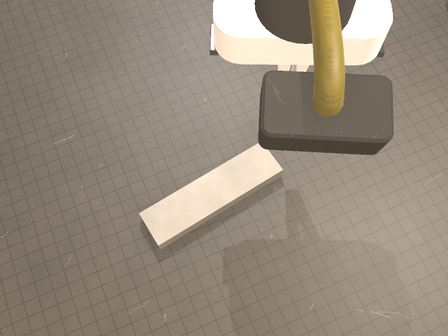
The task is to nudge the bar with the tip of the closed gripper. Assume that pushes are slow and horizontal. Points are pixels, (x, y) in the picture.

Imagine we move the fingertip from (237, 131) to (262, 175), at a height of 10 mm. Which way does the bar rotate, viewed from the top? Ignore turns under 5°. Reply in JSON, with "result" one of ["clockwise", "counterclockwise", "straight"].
{"result": "clockwise"}

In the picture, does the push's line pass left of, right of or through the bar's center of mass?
Right of it

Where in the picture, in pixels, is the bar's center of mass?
(212, 193)

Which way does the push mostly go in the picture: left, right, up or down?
down
